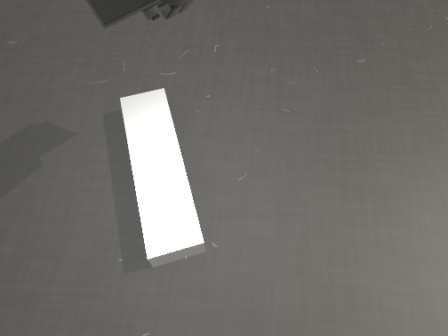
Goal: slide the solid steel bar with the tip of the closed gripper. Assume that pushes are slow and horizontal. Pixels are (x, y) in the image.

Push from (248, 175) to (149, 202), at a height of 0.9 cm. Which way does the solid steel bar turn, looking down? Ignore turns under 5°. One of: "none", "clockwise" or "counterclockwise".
clockwise
